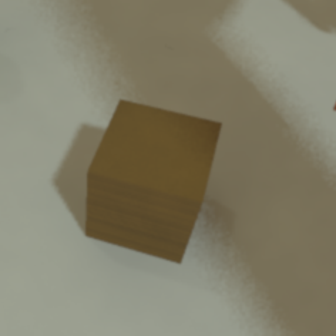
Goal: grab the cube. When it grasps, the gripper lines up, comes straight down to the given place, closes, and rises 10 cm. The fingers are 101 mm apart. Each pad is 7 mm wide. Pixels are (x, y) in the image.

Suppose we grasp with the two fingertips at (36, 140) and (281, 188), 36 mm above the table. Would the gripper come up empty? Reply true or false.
false
